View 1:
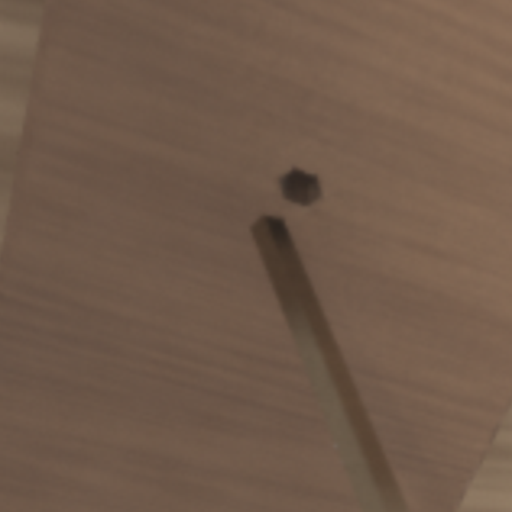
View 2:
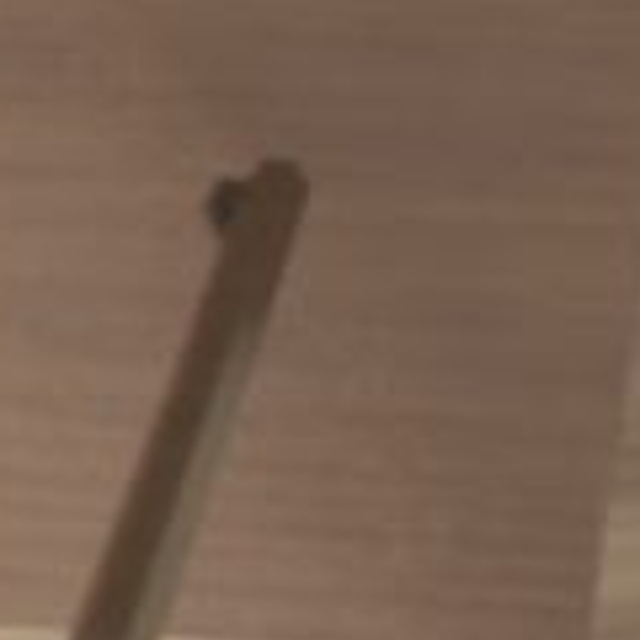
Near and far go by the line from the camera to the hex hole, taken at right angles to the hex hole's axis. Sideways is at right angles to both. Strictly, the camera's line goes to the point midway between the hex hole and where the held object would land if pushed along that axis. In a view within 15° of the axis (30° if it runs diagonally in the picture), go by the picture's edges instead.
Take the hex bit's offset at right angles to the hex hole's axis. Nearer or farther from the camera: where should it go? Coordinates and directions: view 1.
nearer

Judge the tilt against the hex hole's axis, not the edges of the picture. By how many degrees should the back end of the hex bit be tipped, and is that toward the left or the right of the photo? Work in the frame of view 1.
15°, toward the left.

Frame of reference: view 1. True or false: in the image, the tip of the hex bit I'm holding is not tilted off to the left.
False

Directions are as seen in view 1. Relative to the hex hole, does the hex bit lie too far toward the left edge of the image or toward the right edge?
It lies too far toward the left edge.

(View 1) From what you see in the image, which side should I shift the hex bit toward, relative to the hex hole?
The right

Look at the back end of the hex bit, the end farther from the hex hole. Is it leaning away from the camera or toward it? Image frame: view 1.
Toward it

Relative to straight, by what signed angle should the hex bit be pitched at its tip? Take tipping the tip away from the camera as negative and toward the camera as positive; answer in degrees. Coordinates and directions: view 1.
+6°
